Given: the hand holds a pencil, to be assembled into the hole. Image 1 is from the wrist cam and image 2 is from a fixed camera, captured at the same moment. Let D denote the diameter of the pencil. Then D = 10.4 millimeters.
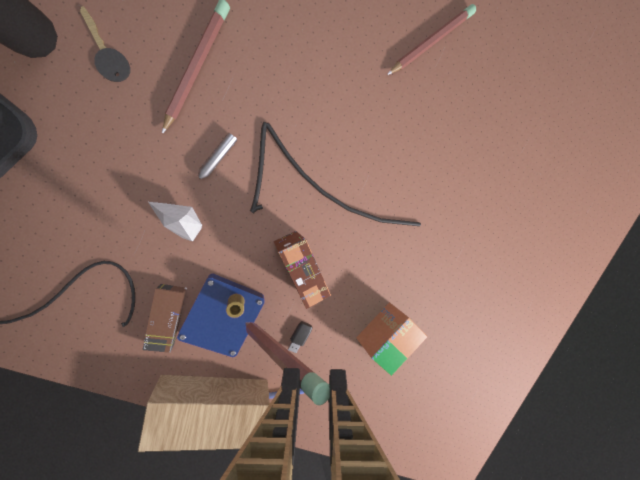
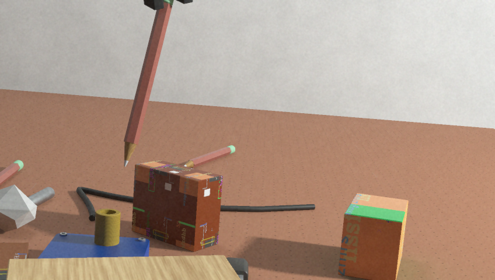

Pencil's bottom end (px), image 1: [246, 323]
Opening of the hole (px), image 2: [108, 211]
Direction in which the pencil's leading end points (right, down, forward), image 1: [-0.51, 0.02, 0.86]
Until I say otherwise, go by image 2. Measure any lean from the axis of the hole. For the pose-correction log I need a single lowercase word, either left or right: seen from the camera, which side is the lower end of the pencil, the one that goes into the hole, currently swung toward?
left
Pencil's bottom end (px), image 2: [124, 166]
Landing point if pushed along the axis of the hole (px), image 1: [246, 307]
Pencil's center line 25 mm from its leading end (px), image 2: [133, 132]
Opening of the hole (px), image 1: [235, 309]
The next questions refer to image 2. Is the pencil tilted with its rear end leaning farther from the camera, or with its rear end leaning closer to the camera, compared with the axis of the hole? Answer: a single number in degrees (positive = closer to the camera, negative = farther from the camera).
-15.8
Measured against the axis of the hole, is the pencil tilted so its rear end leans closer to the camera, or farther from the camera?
Farther
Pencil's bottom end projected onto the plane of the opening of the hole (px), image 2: [122, 210]
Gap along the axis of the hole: 0.0323 m
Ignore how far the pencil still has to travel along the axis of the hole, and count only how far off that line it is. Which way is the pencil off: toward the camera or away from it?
Away from the camera, 4.7 mm.
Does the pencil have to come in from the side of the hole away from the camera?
Yes
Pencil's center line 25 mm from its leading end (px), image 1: [254, 330]
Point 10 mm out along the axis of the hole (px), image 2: [108, 198]
